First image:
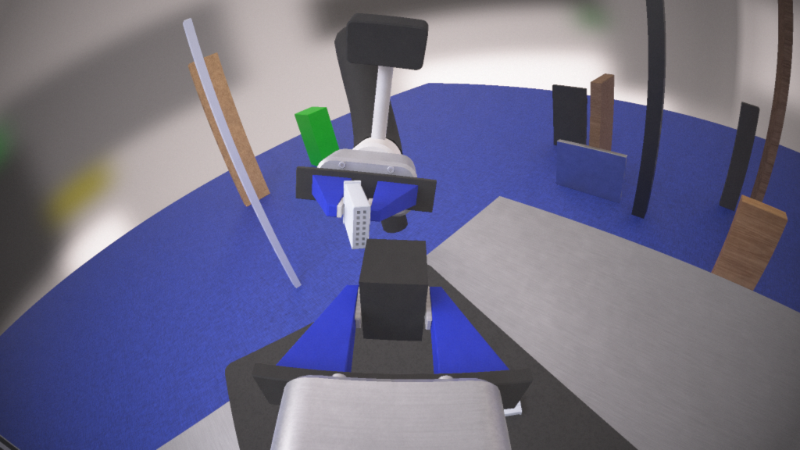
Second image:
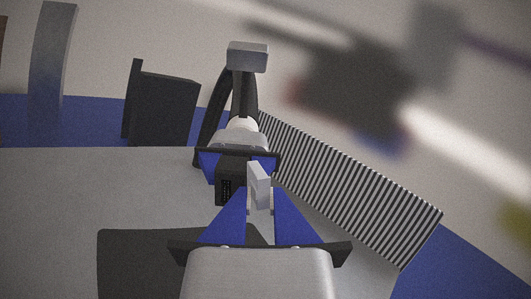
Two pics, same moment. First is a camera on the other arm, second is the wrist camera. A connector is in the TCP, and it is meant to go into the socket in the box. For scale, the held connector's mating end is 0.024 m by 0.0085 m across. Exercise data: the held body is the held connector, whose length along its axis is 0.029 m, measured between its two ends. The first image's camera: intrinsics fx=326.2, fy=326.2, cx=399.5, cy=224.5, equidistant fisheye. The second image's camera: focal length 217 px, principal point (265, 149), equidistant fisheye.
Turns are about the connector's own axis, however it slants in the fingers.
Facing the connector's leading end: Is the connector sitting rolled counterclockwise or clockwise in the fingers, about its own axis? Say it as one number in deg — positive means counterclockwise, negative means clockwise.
0.4

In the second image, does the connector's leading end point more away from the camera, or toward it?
away
